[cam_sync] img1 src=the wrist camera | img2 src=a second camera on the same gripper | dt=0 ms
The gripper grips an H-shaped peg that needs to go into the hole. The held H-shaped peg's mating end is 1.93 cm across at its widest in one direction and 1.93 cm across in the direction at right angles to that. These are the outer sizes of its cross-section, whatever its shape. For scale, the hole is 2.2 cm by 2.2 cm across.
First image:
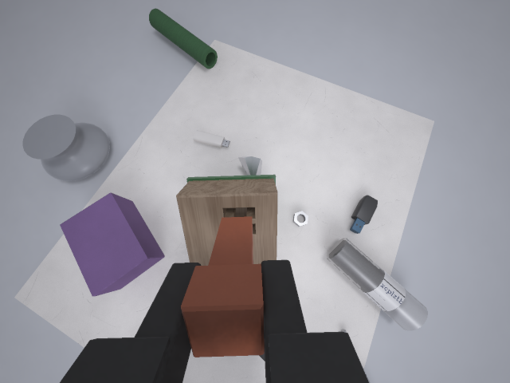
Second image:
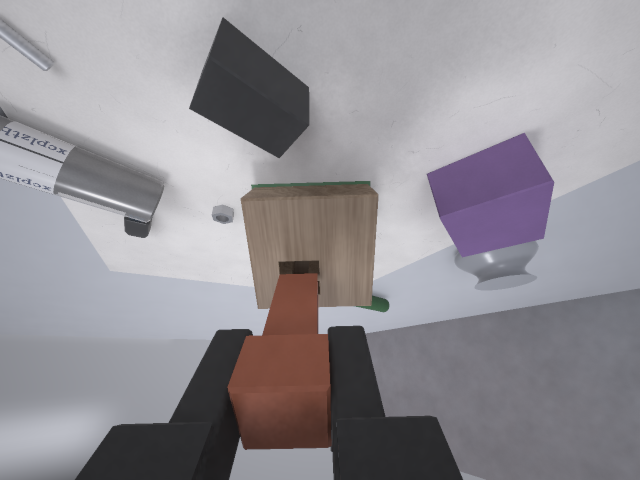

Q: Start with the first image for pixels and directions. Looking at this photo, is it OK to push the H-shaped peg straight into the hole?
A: Yes. It's lined up and straight, so guide it straight in.
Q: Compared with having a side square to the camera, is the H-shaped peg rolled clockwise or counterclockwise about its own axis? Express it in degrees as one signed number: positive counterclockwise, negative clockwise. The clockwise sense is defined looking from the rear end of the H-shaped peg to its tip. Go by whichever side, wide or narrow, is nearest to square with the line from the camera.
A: 9
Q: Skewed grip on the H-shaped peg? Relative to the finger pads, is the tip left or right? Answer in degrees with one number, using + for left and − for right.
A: 0
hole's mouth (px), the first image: [239, 221]
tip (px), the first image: [237, 229]
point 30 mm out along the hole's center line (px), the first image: [236, 250]
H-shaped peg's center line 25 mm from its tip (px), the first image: [234, 256]
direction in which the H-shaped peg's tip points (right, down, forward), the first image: [-0.01, -0.39, 0.92]
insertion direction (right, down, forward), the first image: [-0.01, -0.39, 0.92]
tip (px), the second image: [299, 289]
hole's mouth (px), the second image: [299, 278]
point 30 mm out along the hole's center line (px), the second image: [295, 314]
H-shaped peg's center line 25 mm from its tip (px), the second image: [295, 323]
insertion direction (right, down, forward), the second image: [-0.01, -0.39, 0.92]
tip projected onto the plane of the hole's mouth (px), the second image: [300, 279]
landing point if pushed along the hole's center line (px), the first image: [238, 221]
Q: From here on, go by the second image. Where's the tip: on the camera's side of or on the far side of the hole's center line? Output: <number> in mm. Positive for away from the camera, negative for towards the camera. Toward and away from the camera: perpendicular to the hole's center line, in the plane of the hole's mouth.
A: 0.3
